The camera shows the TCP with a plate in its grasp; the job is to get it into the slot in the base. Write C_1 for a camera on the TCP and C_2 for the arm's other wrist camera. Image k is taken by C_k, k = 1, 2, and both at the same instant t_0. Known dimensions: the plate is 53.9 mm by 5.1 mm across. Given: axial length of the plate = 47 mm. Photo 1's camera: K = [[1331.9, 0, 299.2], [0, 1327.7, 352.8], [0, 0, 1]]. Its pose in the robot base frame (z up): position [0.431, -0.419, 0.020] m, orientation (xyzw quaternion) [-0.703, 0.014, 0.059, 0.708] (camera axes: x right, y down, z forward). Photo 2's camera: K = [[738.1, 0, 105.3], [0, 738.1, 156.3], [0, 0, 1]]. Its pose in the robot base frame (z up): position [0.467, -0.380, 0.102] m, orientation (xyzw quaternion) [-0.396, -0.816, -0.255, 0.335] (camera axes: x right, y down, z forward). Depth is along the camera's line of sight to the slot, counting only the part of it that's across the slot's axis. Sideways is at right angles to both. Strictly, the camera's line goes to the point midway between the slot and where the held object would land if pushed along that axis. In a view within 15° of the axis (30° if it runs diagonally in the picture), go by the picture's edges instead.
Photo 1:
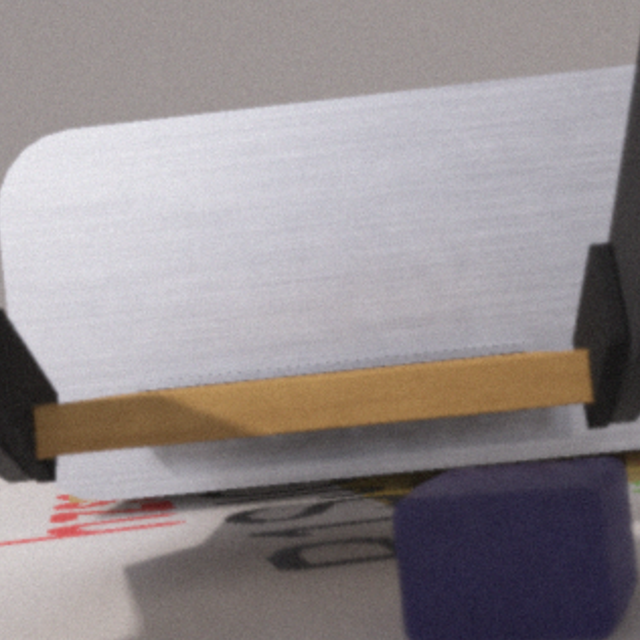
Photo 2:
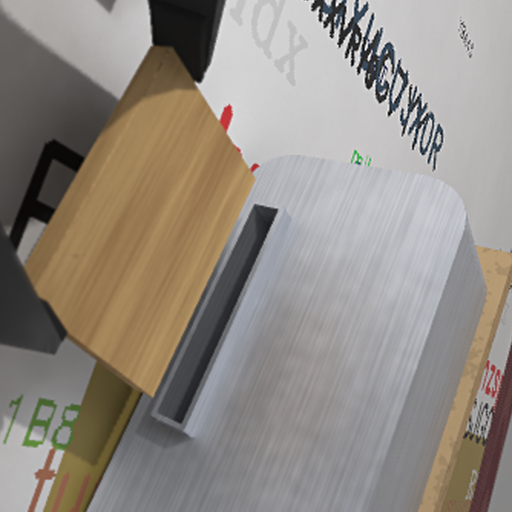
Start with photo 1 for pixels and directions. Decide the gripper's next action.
Shift the plate 0.8 mm toward the bottom of the picture. Then push it straight in.
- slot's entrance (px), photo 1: (333, 395)
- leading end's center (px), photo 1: (329, 391)
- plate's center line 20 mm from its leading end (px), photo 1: (322, 396)
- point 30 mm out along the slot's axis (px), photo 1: (323, 402)
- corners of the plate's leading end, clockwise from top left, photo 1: (124, 393), (533, 351), (537, 390), (128, 431)
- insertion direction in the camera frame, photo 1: [0.07, 0.00, 1.00]
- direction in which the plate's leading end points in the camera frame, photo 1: [0.06, 0.00, 1.00]
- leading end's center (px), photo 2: (198, 279)
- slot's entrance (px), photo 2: (220, 306)
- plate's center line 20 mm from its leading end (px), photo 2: (159, 235)
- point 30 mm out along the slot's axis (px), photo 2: (166, 245)
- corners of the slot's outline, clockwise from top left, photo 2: (254, 203), (279, 209), (181, 424), (156, 412)
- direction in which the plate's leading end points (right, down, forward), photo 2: [0.48, 0.55, 0.68]
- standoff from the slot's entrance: 15.0 mm
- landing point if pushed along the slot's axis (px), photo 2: (223, 307)
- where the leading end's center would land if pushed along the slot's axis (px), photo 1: (333, 389)
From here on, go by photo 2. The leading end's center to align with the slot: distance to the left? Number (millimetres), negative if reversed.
0.3
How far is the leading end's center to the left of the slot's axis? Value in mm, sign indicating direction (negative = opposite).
-0.3
